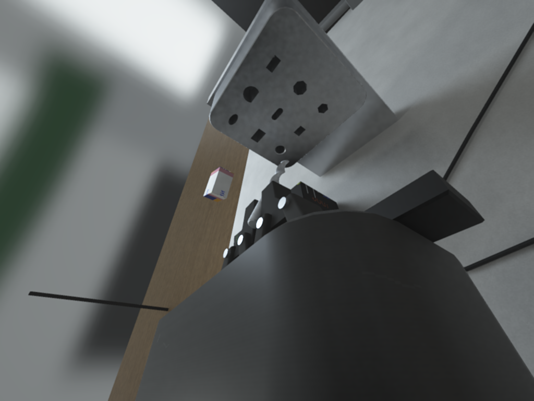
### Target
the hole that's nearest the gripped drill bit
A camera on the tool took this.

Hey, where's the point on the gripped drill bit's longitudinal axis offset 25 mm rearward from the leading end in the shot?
(275, 181)

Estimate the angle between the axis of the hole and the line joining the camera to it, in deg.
39

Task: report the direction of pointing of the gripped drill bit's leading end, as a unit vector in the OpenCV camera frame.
[0.29, -0.58, 0.77]

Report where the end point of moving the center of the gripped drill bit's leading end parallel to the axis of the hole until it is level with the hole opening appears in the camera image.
(283, 148)

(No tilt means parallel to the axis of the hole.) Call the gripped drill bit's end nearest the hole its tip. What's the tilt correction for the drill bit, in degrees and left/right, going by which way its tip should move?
15° left

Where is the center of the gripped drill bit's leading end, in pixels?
(284, 162)

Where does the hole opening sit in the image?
(280, 150)

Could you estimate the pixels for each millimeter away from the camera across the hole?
1.1

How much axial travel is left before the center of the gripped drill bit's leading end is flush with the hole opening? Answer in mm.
14.6 mm

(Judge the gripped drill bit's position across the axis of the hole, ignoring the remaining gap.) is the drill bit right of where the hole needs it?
yes

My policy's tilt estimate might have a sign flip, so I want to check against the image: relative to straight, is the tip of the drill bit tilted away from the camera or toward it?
The tip is tilted away from the camera.

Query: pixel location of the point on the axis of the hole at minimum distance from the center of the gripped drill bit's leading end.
(281, 163)

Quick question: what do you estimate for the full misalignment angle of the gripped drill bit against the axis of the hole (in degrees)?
23
